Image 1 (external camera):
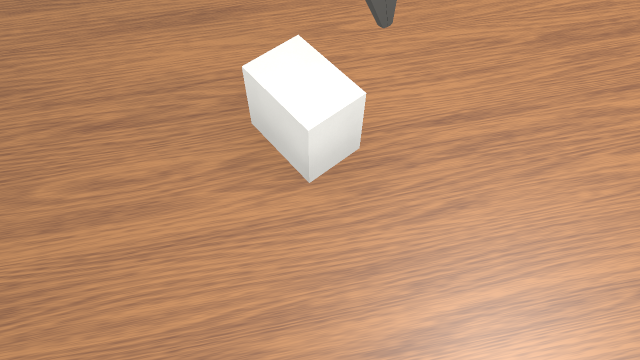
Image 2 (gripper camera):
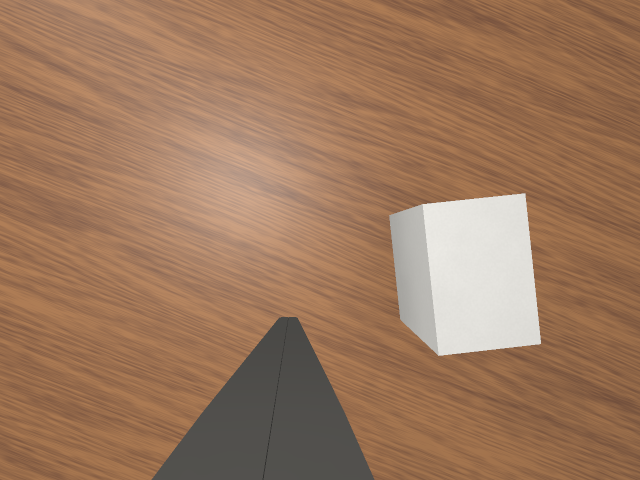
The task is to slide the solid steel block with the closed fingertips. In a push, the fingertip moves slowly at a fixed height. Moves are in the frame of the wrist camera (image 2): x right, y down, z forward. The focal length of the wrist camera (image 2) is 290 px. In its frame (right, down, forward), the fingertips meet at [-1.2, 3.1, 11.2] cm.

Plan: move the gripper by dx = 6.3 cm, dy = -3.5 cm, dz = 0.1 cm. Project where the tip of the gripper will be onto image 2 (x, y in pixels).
[451, 229]

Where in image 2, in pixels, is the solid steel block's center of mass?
[451, 268]

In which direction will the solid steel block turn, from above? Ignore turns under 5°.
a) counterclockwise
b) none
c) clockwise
c
